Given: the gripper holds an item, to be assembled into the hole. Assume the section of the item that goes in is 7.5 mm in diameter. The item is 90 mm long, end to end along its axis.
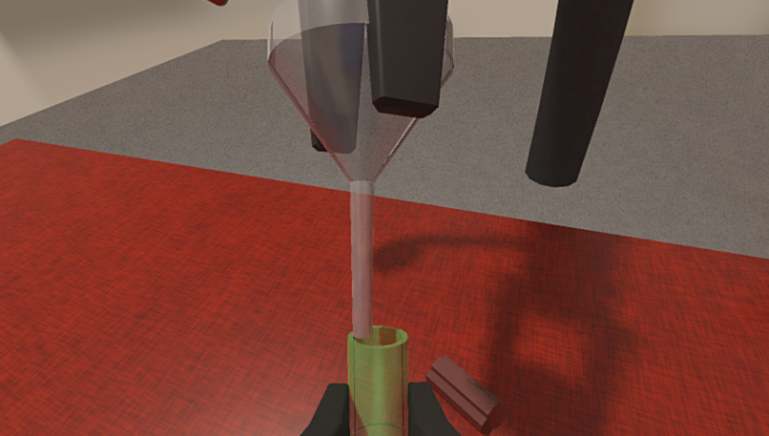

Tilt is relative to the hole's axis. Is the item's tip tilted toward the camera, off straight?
Yes.
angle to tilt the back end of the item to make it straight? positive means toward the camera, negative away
+2°
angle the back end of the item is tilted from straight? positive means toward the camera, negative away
-2°
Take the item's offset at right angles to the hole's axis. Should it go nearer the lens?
No
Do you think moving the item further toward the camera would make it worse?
Yes
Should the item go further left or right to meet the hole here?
right
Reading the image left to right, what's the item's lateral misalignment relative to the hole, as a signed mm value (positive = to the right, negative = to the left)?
-4.6 mm
